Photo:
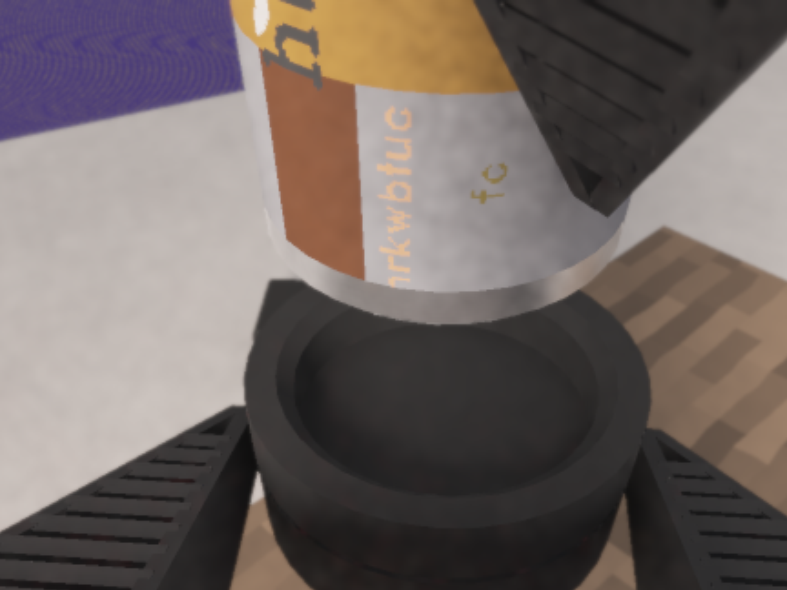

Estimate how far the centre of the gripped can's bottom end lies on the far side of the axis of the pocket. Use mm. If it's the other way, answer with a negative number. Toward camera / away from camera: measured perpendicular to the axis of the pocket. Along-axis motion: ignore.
-3.6
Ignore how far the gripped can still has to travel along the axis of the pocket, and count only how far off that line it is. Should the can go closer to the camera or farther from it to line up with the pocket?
Farther
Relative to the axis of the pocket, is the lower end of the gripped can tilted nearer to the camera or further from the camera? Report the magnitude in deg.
Further, 3°
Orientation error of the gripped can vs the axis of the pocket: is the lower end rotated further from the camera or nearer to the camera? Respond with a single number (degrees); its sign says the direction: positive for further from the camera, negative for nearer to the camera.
3
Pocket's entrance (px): (445, 365)
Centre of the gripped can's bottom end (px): (442, 222)
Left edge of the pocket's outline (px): (294, 358)
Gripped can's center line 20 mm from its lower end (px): (451, 14)
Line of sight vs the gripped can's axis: 56°
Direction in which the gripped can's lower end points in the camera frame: [0.01, 0.65, 0.76]
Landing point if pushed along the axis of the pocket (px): (435, 384)
